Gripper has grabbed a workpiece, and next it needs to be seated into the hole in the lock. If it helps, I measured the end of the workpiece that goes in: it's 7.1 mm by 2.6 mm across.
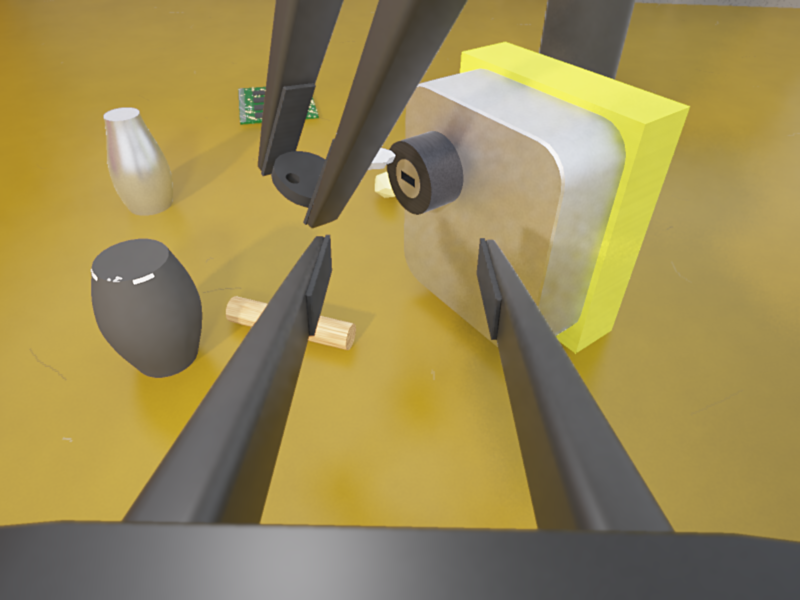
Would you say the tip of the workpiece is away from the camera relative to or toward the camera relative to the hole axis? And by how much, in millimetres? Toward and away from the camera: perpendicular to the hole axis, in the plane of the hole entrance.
6.3 mm toward

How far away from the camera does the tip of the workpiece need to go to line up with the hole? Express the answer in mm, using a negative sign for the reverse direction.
6.3

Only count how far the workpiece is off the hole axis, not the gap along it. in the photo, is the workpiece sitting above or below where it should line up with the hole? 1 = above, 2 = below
1

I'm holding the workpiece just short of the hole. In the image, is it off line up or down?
up

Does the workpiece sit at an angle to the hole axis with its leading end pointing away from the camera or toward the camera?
away

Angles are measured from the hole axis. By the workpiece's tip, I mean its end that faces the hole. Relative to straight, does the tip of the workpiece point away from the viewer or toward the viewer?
away

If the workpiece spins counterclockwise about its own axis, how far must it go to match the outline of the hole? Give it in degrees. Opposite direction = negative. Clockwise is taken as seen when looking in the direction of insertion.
20.7

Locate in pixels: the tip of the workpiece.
(391, 156)

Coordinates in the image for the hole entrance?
(407, 178)

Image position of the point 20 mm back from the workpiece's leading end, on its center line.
(344, 169)

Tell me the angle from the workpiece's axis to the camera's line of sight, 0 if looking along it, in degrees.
44.9

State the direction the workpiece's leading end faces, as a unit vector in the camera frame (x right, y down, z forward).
[0.66, -0.35, 0.66]

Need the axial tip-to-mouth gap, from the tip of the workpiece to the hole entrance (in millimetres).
7.2

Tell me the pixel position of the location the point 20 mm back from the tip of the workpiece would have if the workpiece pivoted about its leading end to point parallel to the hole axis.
(336, 174)

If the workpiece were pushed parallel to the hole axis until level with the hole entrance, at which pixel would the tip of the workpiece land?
(410, 150)
